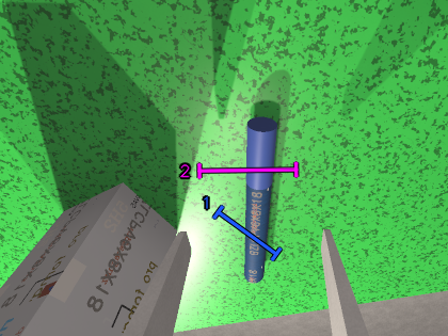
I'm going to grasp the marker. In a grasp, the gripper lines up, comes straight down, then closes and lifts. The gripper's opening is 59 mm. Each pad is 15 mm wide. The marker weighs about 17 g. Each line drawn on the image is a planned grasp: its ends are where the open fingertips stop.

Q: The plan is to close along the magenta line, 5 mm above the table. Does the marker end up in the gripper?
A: Yes.
